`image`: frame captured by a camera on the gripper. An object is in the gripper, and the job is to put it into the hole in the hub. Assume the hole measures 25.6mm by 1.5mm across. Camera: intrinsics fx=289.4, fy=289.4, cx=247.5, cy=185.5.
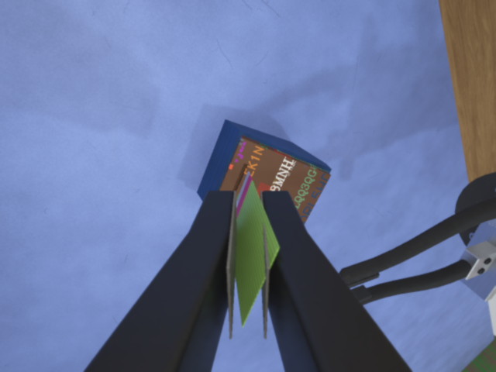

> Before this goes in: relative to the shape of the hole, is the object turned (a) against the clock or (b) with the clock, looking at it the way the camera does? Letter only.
a
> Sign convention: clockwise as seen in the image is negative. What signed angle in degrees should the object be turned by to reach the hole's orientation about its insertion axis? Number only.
-3
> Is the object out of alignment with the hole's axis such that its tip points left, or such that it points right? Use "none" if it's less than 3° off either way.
left
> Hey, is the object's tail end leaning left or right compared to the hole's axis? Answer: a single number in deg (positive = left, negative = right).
-8
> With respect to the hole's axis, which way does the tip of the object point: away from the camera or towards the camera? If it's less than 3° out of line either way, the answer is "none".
none
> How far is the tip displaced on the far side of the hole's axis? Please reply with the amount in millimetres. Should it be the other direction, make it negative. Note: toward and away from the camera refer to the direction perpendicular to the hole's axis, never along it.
-5
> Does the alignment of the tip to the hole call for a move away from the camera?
yes
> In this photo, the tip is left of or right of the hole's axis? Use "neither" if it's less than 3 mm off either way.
neither
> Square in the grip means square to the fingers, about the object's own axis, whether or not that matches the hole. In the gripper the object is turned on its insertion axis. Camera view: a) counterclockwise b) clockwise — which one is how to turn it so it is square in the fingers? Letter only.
a
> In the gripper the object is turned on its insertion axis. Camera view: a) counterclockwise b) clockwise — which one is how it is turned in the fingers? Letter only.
b
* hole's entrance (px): [236, 187]
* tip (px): [238, 198]
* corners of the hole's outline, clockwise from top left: [244, 163], [247, 165], [228, 209], [225, 208]
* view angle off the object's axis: 25°
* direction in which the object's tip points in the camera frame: [-0.13, -0.37, 0.92]
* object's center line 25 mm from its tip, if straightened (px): [235, 227]
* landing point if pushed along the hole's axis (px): [239, 178]
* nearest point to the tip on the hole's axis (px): [233, 208]
